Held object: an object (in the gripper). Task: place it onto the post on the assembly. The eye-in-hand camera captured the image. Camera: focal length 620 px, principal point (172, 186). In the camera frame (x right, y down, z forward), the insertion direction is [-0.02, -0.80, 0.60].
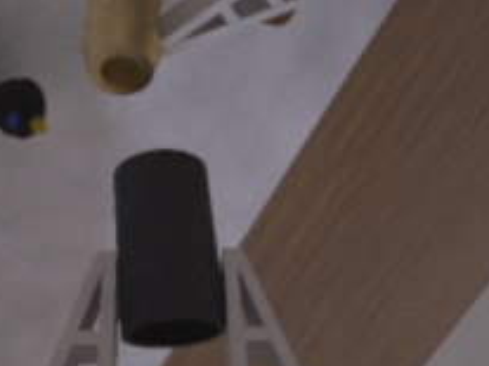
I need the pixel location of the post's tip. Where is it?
(121, 71)

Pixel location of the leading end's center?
(160, 173)

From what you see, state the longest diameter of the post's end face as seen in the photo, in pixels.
65 px

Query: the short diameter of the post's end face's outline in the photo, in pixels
48 px

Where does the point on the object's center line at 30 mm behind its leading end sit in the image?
(172, 309)

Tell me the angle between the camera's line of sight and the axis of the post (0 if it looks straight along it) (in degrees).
42 degrees

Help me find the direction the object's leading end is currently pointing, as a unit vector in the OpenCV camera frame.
[-0.09, -0.87, 0.49]

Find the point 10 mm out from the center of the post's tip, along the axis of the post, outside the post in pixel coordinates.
(119, 108)

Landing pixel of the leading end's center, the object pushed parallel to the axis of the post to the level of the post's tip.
(159, 134)

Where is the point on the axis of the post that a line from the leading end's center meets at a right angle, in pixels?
(119, 112)

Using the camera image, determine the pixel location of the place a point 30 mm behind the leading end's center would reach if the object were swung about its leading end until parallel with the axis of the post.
(161, 301)

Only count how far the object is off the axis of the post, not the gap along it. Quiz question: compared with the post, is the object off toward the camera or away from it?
Away from it

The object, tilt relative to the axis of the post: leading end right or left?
Left

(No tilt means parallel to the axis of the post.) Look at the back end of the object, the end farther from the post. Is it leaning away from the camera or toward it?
Away

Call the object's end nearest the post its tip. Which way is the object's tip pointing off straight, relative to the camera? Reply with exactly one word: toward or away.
toward
